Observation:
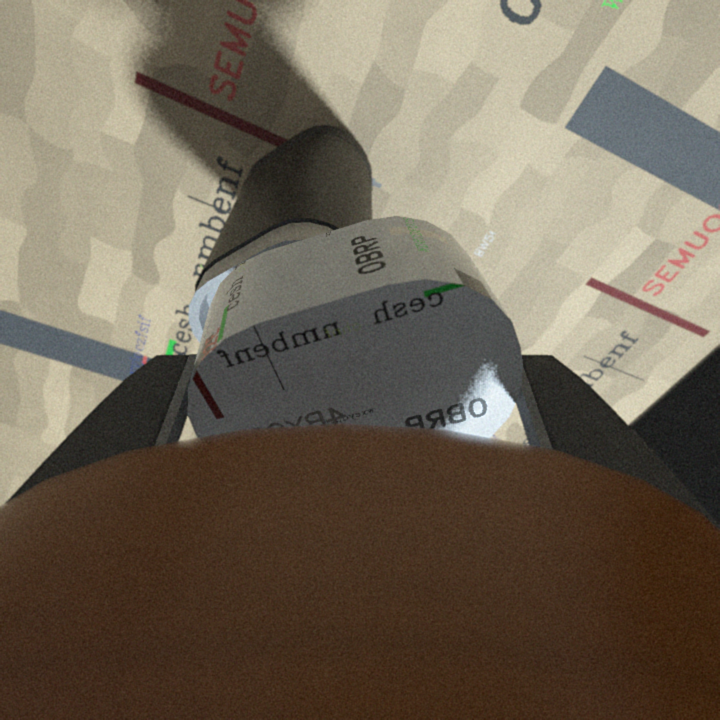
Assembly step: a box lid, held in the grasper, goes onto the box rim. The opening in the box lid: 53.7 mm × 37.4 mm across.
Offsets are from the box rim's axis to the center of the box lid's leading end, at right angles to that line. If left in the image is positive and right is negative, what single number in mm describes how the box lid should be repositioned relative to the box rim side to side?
+16.4 mm
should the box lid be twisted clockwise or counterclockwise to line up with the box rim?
counterclockwise
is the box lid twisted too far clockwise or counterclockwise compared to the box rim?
clockwise
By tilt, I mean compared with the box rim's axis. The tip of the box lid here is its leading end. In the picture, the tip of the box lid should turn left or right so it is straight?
right
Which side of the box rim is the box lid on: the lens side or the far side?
the lens side
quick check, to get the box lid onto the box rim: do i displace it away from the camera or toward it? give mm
away from the camera, 22.2 mm
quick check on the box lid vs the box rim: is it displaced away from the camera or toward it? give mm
toward the camera, 22.2 mm
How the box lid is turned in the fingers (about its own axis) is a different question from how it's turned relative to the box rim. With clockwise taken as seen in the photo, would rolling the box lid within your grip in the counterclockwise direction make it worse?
Yes
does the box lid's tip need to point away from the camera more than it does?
no
